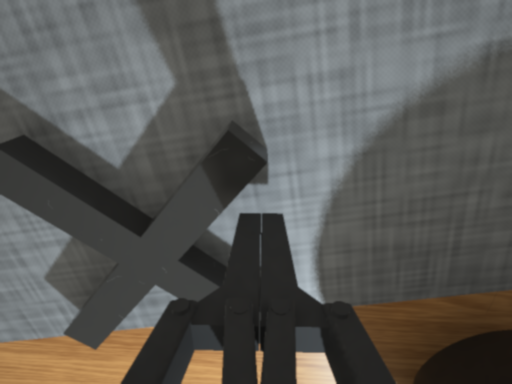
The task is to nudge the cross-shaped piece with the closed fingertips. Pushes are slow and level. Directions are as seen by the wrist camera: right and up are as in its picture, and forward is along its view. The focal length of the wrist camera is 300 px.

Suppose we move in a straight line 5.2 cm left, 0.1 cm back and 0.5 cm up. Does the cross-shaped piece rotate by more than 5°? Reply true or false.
true
